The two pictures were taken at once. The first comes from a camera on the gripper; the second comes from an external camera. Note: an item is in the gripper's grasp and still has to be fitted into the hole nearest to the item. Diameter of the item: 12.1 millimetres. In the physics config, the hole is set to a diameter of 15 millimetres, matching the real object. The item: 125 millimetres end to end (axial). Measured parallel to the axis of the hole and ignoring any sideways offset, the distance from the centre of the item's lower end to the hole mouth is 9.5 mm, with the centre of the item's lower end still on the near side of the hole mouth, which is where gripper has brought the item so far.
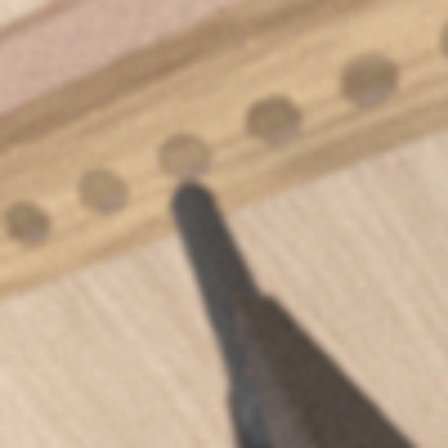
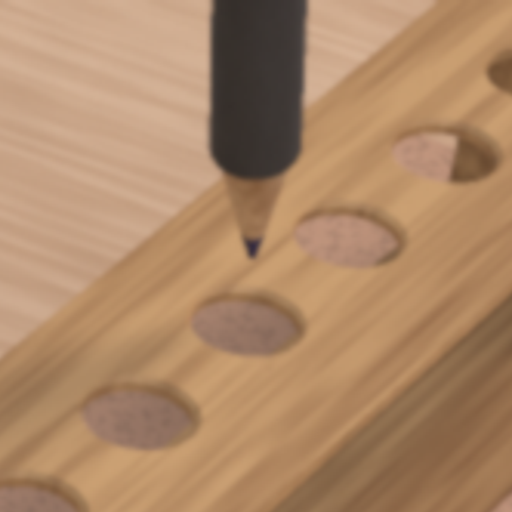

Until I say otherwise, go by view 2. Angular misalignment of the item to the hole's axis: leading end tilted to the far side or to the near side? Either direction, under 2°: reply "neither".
Far side
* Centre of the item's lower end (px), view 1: (181, 178)
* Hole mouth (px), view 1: (186, 158)
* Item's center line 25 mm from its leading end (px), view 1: (194, 208)
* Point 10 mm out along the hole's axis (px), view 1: (182, 174)
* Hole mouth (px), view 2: (246, 320)
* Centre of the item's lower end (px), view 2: (252, 256)
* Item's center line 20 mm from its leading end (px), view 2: (255, 153)
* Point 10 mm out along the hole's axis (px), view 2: (257, 258)
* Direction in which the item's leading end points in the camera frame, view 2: [0.10, 0.51, 0.85]
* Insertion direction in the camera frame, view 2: [-0.05, 0.71, 0.71]
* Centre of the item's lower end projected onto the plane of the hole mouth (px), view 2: (241, 314)
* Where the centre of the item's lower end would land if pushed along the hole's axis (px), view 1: (185, 163)
